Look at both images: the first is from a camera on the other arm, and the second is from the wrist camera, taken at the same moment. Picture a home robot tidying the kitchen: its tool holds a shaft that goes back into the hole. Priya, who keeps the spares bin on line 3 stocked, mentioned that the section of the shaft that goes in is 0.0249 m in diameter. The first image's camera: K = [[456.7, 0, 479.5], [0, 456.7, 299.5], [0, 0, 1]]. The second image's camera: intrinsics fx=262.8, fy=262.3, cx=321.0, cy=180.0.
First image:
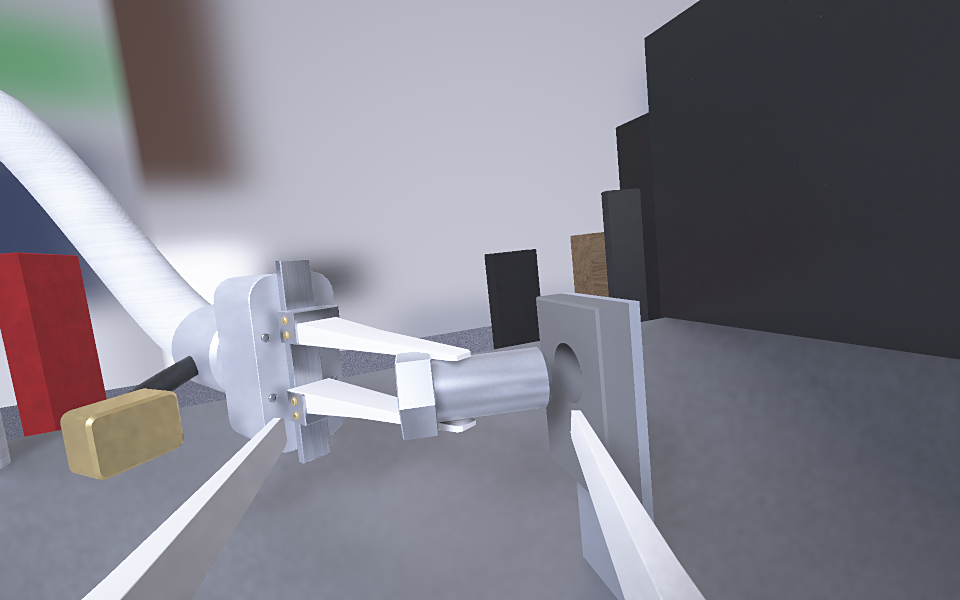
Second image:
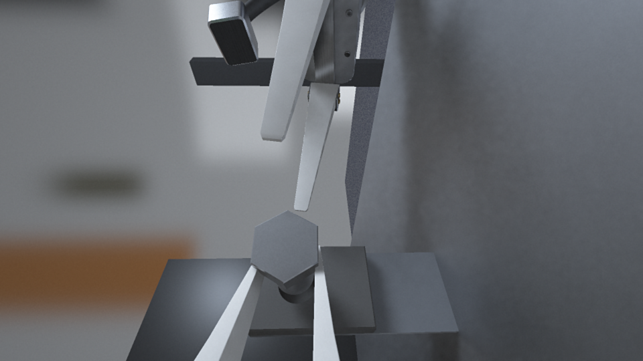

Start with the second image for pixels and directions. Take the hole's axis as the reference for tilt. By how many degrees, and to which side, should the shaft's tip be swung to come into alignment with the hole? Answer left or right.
2 degrees, left

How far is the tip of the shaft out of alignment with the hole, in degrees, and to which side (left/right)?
2 degrees, right

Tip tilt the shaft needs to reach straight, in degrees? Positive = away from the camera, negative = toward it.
-7°

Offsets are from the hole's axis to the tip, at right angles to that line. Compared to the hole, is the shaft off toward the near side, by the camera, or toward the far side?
Toward the far side, 1.8 mm.

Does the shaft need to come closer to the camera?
Yes.
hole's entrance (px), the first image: [567, 372]
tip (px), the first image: [544, 376]
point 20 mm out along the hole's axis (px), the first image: [524, 381]
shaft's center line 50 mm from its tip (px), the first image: [425, 392]
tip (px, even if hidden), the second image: [295, 274]
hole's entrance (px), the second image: [297, 283]
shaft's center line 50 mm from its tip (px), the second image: [287, 250]
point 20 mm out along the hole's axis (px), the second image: [295, 272]
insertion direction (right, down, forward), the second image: [-0.02, 0.65, 0.76]
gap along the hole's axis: 11.3 mm
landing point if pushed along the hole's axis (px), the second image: [296, 281]
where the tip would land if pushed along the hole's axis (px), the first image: [569, 371]

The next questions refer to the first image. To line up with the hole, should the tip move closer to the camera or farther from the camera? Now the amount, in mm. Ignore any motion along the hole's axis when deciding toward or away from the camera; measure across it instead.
farther, 1.9 mm

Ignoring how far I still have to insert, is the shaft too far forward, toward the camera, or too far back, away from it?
It's too far forward.
